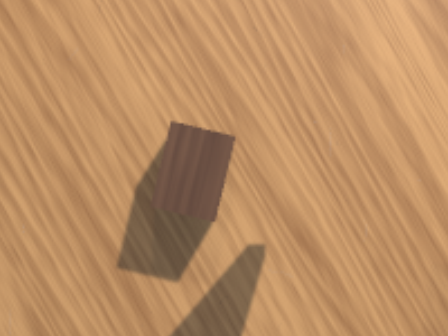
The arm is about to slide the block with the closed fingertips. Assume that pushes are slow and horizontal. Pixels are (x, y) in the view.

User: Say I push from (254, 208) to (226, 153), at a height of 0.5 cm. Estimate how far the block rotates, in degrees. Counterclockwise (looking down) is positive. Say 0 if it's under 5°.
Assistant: 26
